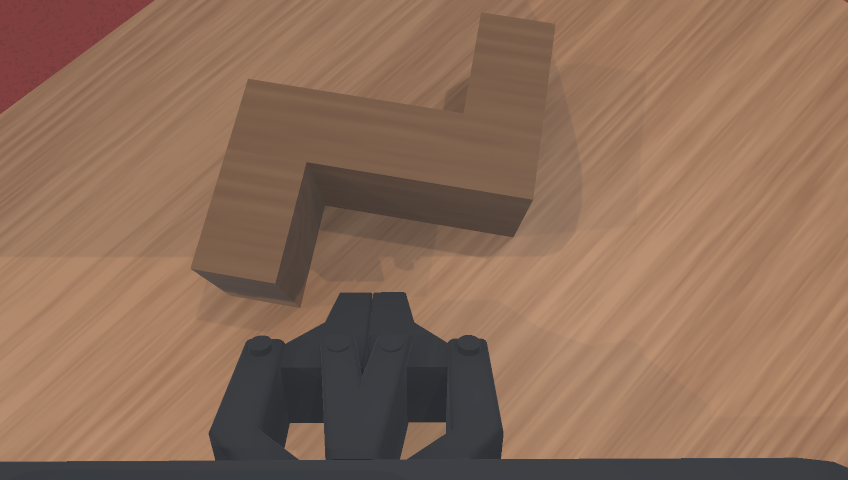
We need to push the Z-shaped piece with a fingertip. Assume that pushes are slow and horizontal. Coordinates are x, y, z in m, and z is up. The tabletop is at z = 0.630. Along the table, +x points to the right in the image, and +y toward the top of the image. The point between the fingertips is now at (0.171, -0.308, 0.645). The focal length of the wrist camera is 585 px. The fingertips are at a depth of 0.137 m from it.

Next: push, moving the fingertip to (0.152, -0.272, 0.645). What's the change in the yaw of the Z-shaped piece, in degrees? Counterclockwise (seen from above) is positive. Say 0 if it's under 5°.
-27

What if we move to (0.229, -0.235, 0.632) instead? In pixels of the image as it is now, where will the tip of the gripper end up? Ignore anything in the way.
(580, 78)

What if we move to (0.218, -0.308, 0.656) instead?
(583, 310)

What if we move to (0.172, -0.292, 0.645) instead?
(378, 251)
